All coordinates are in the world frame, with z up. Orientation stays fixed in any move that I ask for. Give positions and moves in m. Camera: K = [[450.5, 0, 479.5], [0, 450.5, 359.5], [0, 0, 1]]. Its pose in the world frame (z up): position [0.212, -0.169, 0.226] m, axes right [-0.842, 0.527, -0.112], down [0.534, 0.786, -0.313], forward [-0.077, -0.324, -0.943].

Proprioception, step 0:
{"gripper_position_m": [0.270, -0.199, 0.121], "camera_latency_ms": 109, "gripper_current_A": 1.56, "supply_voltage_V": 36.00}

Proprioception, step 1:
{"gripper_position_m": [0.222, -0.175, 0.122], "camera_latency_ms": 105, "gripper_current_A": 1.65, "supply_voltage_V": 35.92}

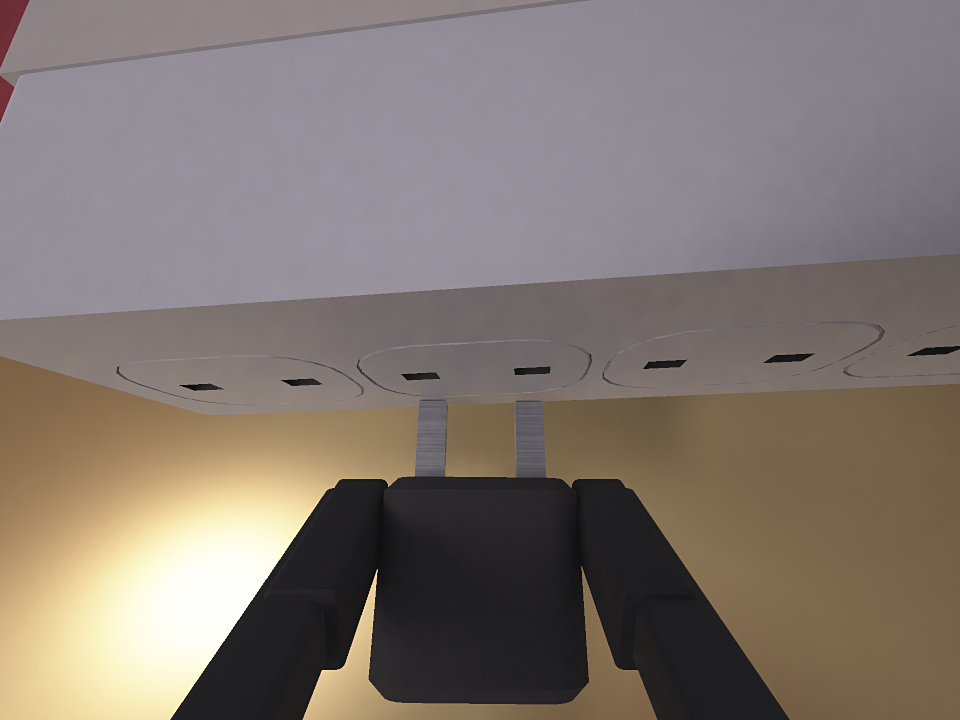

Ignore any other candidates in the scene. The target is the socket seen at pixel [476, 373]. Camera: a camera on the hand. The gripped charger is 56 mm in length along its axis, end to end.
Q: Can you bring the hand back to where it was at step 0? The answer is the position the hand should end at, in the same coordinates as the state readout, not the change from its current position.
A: [0.270, -0.199, 0.121]
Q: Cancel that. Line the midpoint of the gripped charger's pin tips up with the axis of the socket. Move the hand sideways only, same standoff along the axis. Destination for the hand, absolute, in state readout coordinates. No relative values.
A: [0.221, -0.174, 0.140]
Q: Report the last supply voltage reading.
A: 35.92 V
